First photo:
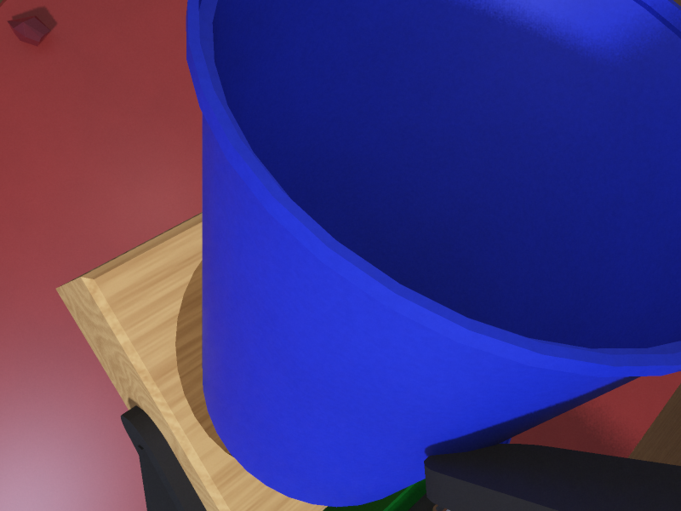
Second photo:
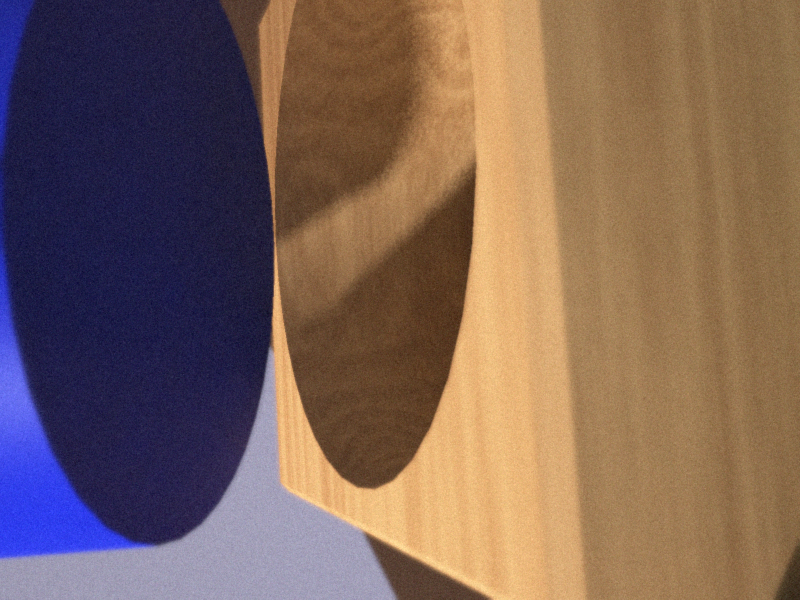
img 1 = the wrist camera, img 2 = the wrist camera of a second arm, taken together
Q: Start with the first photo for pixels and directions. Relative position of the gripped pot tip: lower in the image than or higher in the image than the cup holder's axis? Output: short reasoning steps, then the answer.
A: Tip at (330, 375), cup holder at (304, 339)
Gap along the axis ≈ 15.7 mm
Pushed straight in, it lands at (294, 372)
Its miss has a component of 33.7 px down in the image
Scale that way ≈ 4.54 px/mm
Offset = 33.7 / 4.54 = 7.4 mm
Answer: lower
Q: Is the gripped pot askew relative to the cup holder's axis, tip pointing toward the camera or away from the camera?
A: away
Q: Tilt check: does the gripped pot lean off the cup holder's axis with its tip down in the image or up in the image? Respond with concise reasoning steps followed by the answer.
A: Tip at (330, 375)
50 mm back along its center line: (419, 230)
If it were straight, that would be at (513, 391)
The difference has a component of 157.8 px up in the image
At about 7.2 px/mm, that's 157.8 / 7.2 = 21.9 mm
Its tail end leans asin(21.9 / 50) = 26° that way, so its tip points down in the image
Answer: down
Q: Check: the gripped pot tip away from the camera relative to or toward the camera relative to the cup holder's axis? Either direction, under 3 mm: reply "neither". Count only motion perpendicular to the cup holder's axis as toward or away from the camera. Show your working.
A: The first photo: tip at (330, 375), cup holder at (304, 339)
The second photo: tip at (188, 239), cup holder at (340, 191)
Let g be the gap along the axis, d the offset away from the first photo's camera, and s the offset downward in the first photo
s ≈ 7.4 mm
In the first photo it looks 5.2 mm out along the axis: 0.47 g + 0.88 d - 0.05 s = 5.2
In the second photo it looks 13.1 mm out along the axis: 0.95 g - 0.11 d - 0.28 s = 13.1
Solving: g = 15.7 mm, d = -2.1 mm
Answer: neither
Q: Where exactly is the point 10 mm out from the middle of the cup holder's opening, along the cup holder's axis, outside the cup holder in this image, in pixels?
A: (326, 339)
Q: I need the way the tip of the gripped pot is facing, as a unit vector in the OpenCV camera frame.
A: [-0.27, 0.55, 0.79]
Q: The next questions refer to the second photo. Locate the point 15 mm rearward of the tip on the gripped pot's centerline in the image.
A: (28, 243)
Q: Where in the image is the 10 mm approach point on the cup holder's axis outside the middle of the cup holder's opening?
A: (241, 188)
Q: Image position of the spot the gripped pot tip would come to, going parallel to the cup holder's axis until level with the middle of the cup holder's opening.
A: (359, 240)
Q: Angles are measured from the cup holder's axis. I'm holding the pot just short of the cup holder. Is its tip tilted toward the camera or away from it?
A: Toward the camera.
